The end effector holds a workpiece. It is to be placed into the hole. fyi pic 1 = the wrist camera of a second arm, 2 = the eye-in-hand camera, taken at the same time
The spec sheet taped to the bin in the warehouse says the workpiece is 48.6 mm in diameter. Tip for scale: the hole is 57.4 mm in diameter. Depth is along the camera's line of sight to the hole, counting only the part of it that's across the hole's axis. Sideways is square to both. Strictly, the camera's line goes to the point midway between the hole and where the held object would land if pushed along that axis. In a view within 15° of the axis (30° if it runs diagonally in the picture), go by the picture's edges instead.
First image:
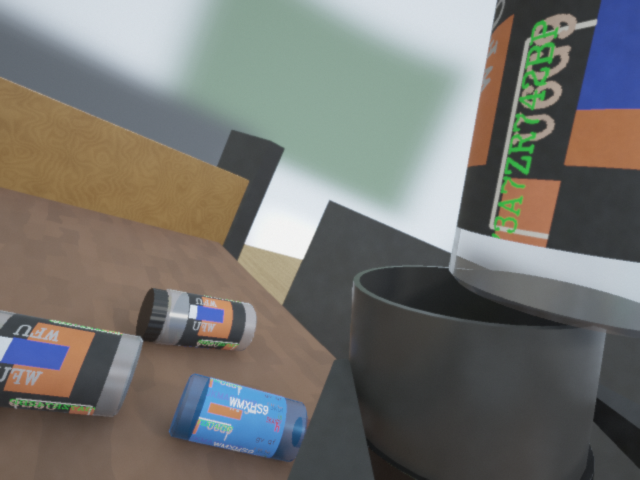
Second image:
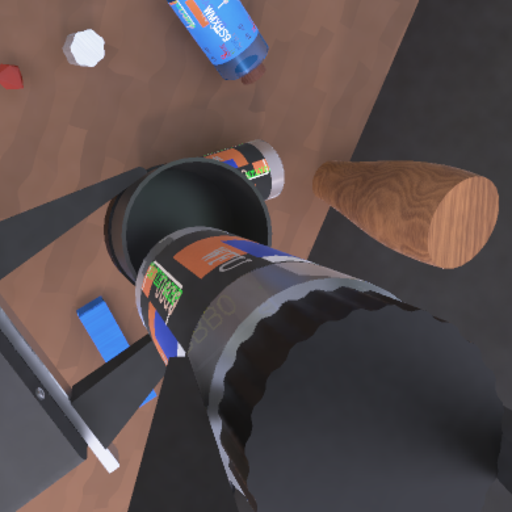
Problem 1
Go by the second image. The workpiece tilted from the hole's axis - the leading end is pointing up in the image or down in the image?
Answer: Up
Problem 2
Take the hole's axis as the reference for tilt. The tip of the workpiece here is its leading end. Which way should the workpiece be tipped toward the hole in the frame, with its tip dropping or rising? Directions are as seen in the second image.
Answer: dropping
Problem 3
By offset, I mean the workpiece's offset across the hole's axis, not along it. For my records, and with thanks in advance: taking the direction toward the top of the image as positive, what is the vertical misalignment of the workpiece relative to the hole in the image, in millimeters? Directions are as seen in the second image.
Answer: -20 mm
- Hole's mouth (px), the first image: x=464, y=287
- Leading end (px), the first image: x=555, y=295
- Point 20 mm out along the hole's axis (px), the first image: x=471, y=214
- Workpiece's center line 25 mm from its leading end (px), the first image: x=581, y=189
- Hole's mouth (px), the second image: x=198, y=234
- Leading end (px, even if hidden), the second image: x=196, y=288
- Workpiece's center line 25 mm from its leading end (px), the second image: x=219, y=308
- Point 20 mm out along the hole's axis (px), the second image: x=216, y=237
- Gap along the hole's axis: 2 mm
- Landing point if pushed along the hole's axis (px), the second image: x=195, y=287
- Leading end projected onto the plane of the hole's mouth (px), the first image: x=554, y=304
